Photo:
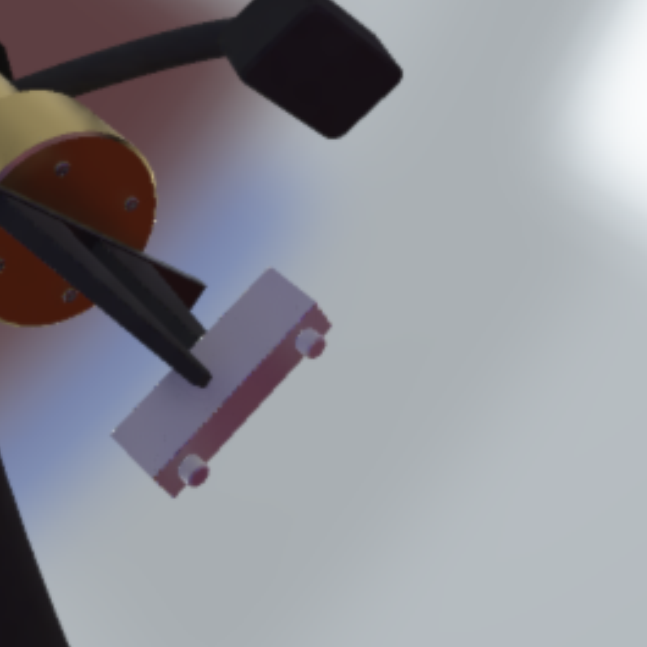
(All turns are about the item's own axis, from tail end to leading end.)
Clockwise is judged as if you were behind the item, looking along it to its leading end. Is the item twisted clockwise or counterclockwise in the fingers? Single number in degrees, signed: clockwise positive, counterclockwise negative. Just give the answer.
-17
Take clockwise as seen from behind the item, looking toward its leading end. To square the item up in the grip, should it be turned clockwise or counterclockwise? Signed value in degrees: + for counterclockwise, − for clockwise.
-17
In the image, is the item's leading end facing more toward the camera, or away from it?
Toward
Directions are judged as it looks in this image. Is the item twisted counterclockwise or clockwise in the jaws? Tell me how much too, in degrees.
17° clockwise
